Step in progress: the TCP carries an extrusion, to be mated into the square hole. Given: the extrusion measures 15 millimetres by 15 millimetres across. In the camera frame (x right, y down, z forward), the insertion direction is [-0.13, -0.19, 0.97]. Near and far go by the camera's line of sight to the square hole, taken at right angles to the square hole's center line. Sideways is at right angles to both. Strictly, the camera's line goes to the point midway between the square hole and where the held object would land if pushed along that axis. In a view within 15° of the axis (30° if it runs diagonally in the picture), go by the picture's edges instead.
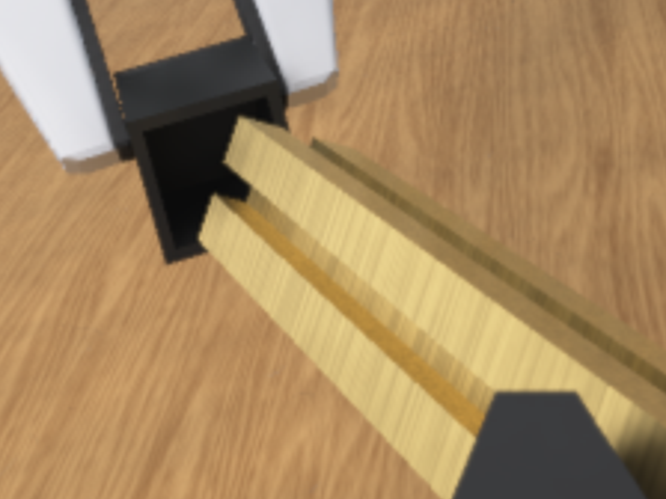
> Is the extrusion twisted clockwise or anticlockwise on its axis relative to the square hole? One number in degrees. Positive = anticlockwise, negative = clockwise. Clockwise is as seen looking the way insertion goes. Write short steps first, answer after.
Across its tip, its midline runs from [257, 254] to [297, 132]
Matched to the square hole, that would run from [293, 252] to [262, 134]
So it's rolled about 34° clockwise
Answer: -34
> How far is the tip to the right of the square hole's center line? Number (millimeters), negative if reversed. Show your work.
Tip at [277, 193], square hole at [220, 173]
Gap along the axis ≈ 10.1 mm
Pushed straight in, it lands at [263, 166]
Its miss has a component of 41.4 px to the right
Scale that way ≈ 8.18 px/mm
Offset = 41.4 / 8.18 = 5.1 mm
Answer: 5.1
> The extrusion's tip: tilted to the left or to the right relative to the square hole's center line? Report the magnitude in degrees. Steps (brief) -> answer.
Tip at [277, 193]
50 mm back along its center line: [475, 356]
If it were straight, that would be at [379, 391]
The difference has a component of 102.0 px to the right
At about 11.83 px/mm, that's 102.0 / 11.83 = 8.6 mm
Its tail end leans asin(8.6 / 50) = 10° that way, so its tip points to the left
Answer: left, 10°
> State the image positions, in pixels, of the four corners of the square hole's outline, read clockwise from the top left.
[142, 131], [267, 95], [297, 213], [175, 249]
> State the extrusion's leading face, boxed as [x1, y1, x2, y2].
[198, 116, 354, 268]
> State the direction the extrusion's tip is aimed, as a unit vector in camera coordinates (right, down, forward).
[-0.30, -0.14, 0.95]
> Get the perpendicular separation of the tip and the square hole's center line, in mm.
5.3 mm
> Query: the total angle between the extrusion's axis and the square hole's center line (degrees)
10°
